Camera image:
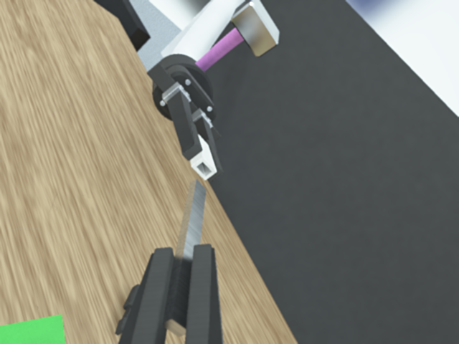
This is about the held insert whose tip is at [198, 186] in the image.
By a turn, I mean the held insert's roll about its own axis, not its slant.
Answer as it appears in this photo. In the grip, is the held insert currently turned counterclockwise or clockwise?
Counterclockwise
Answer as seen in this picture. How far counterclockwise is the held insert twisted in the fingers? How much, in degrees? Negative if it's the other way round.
31
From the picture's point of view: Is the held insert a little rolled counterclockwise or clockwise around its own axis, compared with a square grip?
Counterclockwise
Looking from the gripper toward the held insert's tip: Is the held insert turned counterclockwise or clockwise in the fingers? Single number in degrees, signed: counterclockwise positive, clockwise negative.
31
